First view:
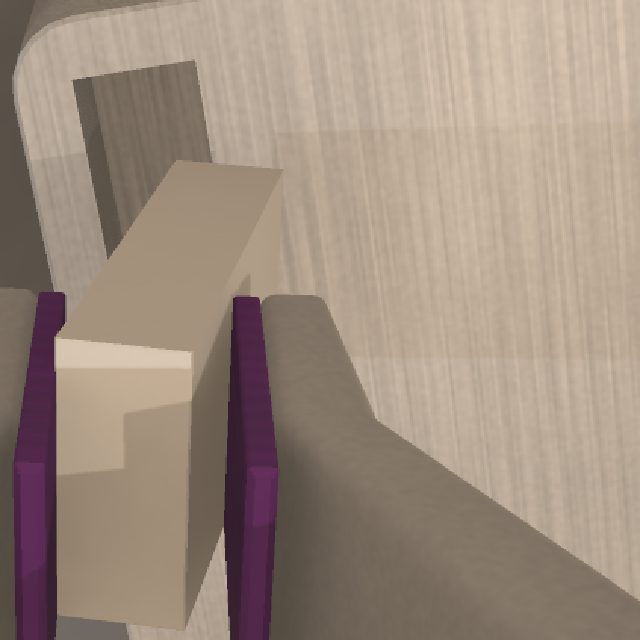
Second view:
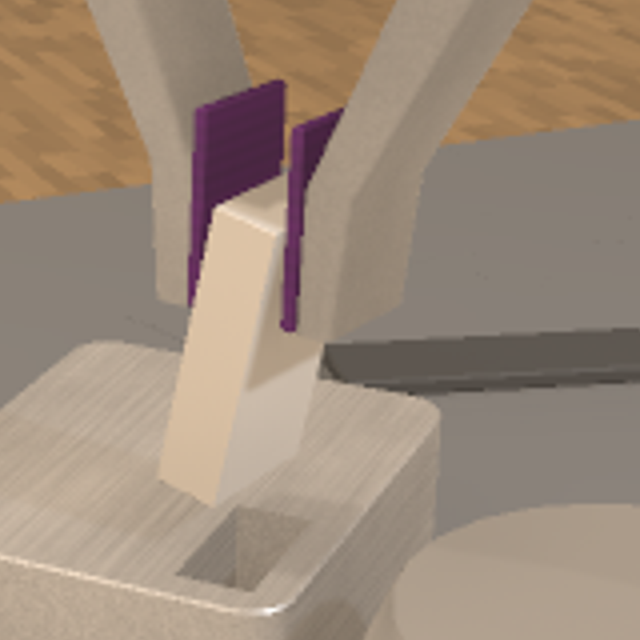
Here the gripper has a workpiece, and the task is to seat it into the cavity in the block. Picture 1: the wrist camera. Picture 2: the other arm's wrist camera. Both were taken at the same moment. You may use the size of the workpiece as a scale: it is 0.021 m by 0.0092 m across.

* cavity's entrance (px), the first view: [156, 193]
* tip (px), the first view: [225, 281]
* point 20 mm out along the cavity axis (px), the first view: [153, 273]
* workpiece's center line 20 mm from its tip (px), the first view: [180, 371]
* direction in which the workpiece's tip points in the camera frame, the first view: [0.18, -0.42, 0.89]
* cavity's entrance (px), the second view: [244, 547]
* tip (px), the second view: [227, 465]
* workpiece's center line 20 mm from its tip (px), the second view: [257, 338]
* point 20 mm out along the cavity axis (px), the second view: [249, 410]
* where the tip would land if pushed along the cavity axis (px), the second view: [226, 520]
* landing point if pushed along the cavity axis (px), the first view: [223, 248]
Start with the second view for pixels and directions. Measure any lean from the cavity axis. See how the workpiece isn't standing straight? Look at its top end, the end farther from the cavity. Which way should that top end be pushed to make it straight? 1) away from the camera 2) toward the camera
1
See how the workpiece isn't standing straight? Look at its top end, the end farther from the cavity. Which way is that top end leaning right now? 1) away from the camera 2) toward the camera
2
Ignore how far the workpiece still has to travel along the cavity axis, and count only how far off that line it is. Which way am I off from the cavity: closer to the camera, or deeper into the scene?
Deeper into the scene.
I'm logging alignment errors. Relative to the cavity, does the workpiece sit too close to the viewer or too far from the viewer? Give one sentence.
It sits too far from the viewer.
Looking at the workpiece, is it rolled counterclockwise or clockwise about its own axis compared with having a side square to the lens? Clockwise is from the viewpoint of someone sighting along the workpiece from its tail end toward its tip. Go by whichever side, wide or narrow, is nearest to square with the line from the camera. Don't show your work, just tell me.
clockwise
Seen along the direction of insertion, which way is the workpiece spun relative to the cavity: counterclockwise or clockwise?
It's spun clockwise.
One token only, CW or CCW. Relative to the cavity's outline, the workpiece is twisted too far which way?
CW
